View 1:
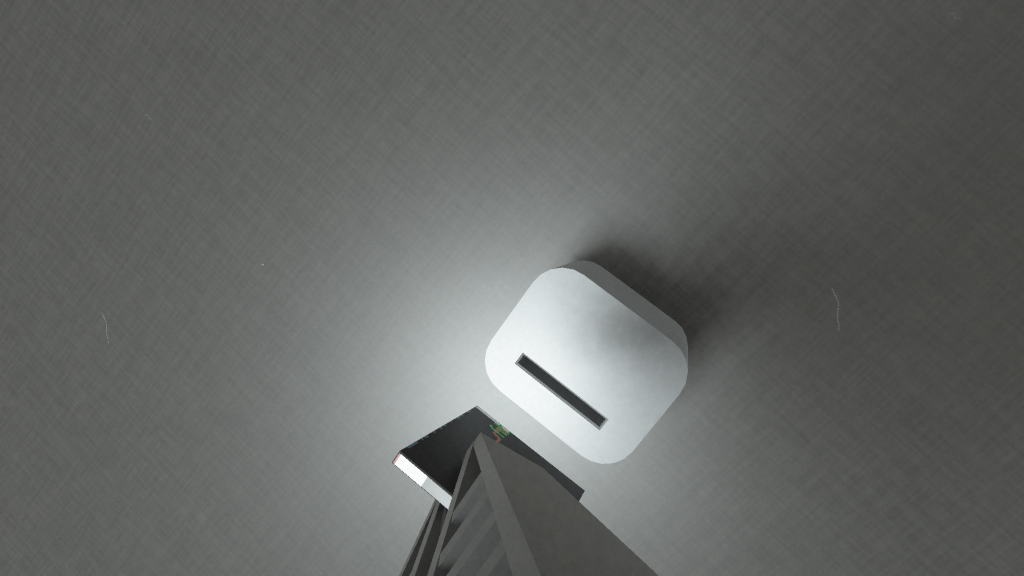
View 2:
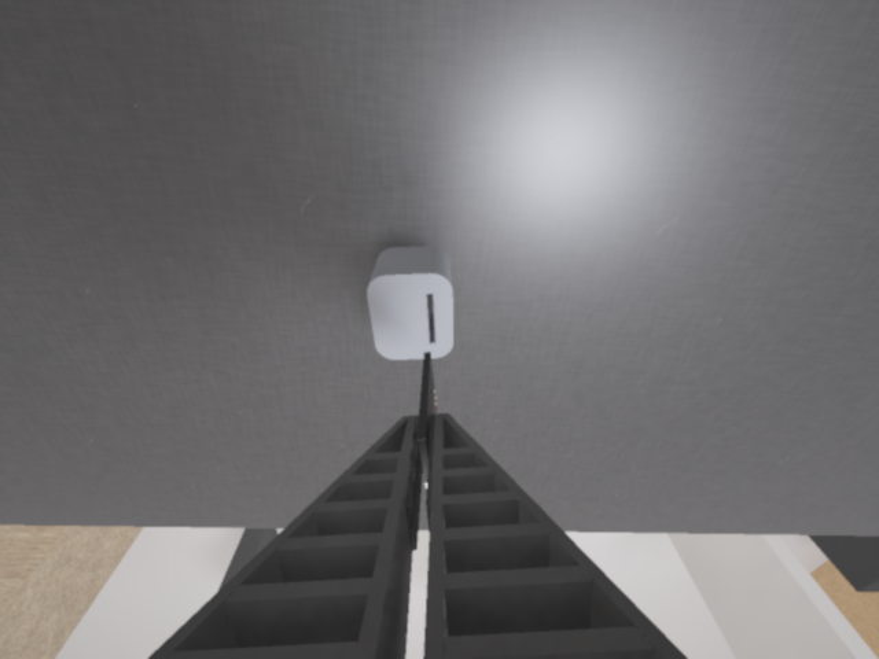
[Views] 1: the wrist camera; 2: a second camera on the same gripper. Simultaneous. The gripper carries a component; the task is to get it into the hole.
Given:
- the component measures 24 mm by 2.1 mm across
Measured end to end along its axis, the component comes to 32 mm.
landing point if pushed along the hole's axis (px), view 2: [430, 316]

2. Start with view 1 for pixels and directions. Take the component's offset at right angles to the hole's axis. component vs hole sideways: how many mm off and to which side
1 mm, right

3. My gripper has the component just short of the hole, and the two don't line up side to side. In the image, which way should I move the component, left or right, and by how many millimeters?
Left, 1 mm
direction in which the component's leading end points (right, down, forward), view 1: [0.28, -0.02, 0.96]

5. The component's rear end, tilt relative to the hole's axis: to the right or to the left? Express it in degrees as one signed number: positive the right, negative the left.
-1.5
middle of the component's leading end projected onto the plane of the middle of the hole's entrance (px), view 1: [566, 395]

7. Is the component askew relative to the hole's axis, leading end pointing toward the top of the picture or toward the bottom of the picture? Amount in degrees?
down, 4.0°

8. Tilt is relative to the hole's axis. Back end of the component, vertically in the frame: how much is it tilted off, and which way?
4.0°, up
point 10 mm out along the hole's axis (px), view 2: [431, 333]
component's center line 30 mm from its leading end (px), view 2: [426, 461]
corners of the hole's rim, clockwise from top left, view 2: [426, 294], [432, 294], [435, 343], [429, 343]
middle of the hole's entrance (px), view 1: [560, 391]

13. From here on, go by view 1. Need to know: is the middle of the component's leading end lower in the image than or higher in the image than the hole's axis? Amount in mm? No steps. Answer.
lower, 1 mm
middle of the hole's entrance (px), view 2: [431, 320]

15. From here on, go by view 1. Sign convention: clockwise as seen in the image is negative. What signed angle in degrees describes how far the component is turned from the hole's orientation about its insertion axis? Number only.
2.1
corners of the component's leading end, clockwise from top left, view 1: [477, 405], [585, 490], [578, 499], [471, 414]
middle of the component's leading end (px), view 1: [526, 451]
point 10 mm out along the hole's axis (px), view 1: [552, 402]
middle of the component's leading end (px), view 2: [430, 379]

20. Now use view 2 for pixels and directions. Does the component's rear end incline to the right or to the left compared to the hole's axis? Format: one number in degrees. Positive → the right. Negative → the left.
-2.2

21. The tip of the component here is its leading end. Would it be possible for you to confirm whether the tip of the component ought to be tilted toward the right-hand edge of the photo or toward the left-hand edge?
It ought to be tilted toward the left-hand edge.

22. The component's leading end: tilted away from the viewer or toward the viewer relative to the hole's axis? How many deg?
toward, 3.7°
